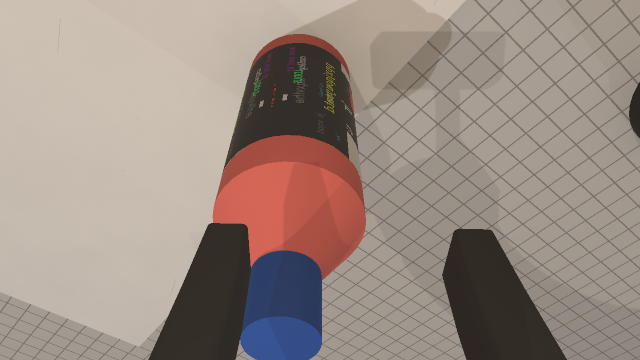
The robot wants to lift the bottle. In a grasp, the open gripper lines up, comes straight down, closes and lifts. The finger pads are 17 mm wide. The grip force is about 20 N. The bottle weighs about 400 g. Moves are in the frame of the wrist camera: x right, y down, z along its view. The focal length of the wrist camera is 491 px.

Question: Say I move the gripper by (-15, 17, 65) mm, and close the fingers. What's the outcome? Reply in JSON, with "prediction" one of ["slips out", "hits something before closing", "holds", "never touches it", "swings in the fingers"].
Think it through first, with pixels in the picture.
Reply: Open fingertips: (234, 271) and (364, 273)
Their height above the table: 173 mm
Way in: clear.
The fingers overlap it by 27 mm from their tips.
Width at the pads: 27 mm
Once gripped, the pads press on it head-on.
Weight: about 400 g
Center of mass: (294, 150), 7 mm horizontally from the middle of where it's gripped
The pads can hold that.
Answer: {"prediction": "holds"}
